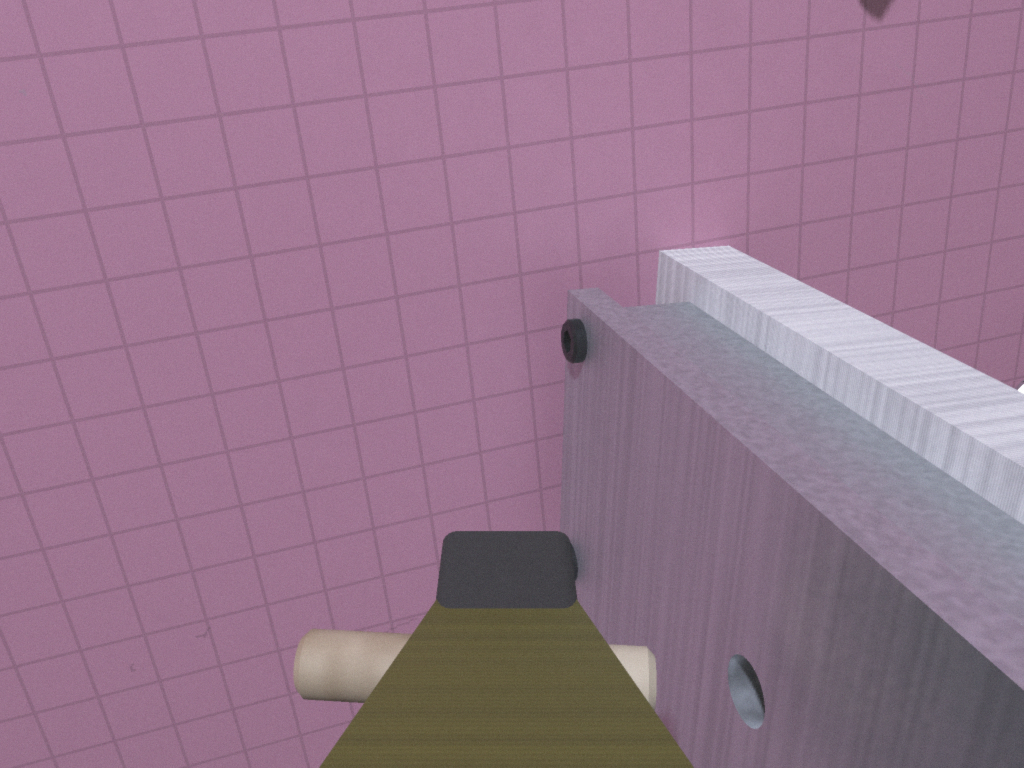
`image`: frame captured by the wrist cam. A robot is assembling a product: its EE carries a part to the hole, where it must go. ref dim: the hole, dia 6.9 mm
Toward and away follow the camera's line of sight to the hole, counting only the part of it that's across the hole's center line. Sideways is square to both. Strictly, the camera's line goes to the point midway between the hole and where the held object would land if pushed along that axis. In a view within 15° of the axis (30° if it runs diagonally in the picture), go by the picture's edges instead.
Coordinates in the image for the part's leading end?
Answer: [654, 683]

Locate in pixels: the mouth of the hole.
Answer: [745, 691]

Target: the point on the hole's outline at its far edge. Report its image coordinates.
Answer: [730, 693]

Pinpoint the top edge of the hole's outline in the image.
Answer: [735, 654]

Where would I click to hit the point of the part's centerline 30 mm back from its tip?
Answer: [344, 665]

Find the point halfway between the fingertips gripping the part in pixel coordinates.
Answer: [506, 642]

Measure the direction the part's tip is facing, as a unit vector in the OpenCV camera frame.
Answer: [1.00, 0.03, -0.08]

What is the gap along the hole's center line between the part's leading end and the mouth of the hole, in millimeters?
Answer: 9 mm

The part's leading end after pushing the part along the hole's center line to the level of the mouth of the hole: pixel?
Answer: [735, 666]

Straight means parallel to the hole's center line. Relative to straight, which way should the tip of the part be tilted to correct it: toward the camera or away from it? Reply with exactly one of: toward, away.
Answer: away

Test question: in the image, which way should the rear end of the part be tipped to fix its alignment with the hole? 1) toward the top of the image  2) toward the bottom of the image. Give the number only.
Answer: 2

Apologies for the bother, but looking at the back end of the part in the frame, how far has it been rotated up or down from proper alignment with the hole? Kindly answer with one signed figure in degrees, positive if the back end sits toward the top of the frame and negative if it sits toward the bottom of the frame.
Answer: +14°

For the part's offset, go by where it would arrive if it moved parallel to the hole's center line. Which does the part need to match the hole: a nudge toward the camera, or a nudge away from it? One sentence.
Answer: It needs a nudge toward the camera.

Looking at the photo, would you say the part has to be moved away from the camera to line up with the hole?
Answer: No
